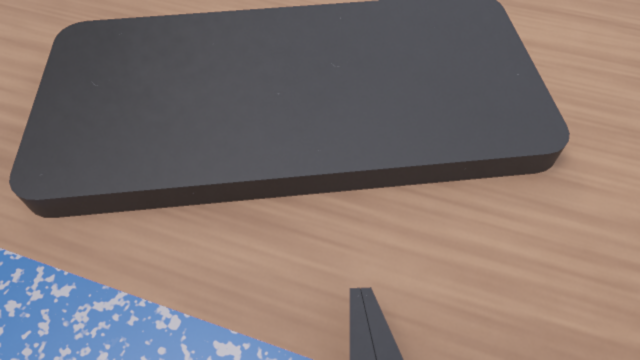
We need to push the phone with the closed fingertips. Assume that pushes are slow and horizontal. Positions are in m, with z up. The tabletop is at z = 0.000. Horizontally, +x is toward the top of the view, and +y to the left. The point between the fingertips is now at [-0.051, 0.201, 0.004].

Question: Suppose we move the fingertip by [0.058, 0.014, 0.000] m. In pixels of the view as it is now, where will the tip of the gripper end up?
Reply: [302, 117]

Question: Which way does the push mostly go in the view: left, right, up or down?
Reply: up

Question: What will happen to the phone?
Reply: It slides along with almost no turn.
